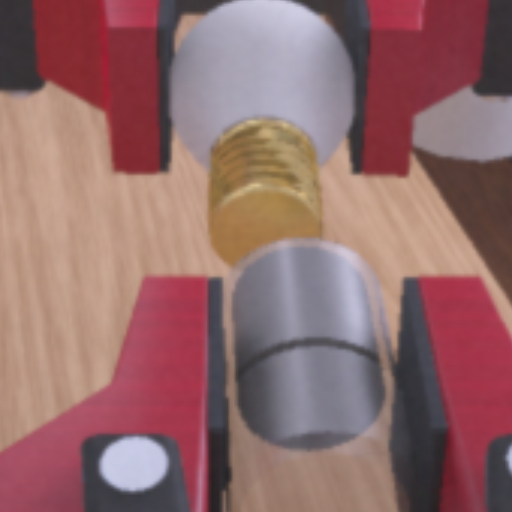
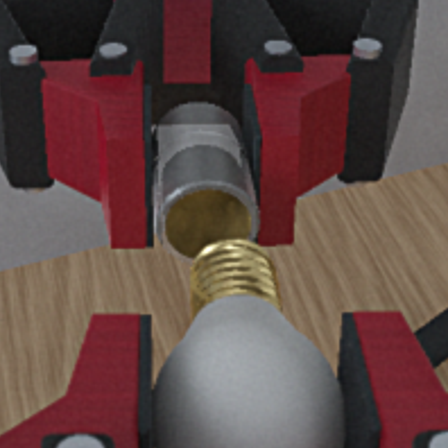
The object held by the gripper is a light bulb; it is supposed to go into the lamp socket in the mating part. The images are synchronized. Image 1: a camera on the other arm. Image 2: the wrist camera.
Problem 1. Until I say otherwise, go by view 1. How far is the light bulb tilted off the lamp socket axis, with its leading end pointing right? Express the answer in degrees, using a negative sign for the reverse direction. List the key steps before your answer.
Leading end at [265, 234]
30 mm back along its center line: [260, 71]
If it were straight, that would be at [251, 74]
The difference has a component of 10.0 px right
At about 8.31 px/mm, that's 10.0 / 8.31 = 1.2 mm
Its tail end leans asin(1.2 / 30) = 2° that way, so its leading end points left
Final answer: -2
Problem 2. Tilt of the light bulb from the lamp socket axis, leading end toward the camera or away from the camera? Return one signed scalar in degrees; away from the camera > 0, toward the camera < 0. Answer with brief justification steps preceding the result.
Leading end at [265, 234]
30 mm back along its center line: [260, 71]
If it were straight, that would be at [251, 74]
The difference has a component of 1.7 px toward the camera
At about 7.07 px/mm, that's 1.7 / 7.07 = 0.2 mm
Its tail end leans asin(0.2 / 30) = 0° that way
Final answer: 0
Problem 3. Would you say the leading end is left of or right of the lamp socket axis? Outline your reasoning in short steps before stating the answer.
Leading end at [265, 234], lamp socket at [299, 300]
Gap along the axis ≈ 10.1 mm
Pushed straight in, it lands at [271, 303]
Its miss has a component of 27.9 px left
Scale that way ≈ 10.73 px/mm
Offset = 27.9 / 10.73 = 2.6 mm
Final answer: Left
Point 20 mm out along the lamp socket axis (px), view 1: [284, 171]
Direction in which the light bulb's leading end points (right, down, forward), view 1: [-0.02, 0.45, -0.89]
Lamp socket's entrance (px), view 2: [207, 225]
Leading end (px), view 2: [232, 272]
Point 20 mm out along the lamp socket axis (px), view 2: [220, 320]
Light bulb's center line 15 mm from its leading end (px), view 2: [240, 349]
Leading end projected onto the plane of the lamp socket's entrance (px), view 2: [225, 227]
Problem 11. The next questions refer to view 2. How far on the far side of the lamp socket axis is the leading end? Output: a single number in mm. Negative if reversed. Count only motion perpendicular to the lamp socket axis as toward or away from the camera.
0.7
